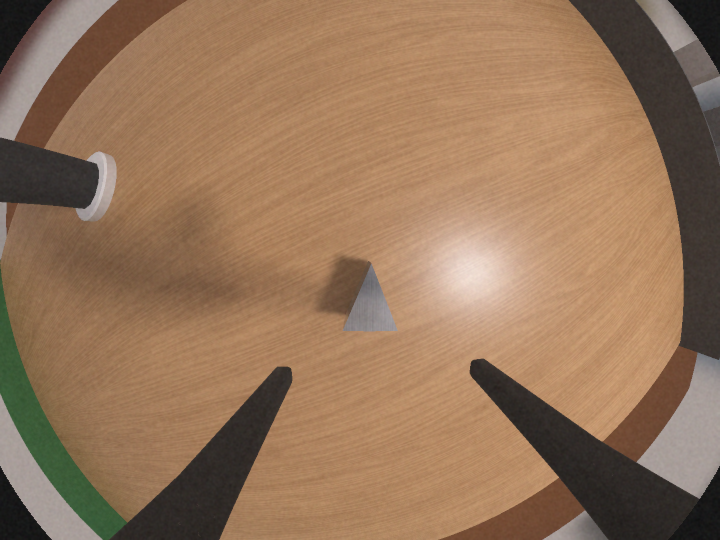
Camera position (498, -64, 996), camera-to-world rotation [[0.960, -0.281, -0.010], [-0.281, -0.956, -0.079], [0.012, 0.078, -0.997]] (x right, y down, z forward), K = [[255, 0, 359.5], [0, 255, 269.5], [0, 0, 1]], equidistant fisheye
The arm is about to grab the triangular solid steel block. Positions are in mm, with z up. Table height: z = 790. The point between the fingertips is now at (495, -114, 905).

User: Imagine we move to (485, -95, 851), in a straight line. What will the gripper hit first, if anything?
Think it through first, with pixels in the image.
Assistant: Path of the gripper's tip: (384, 375) to (351, 307)
Height above the table: 115 mm to 61 mm
Nothing is in the way.
Answer: Nothing
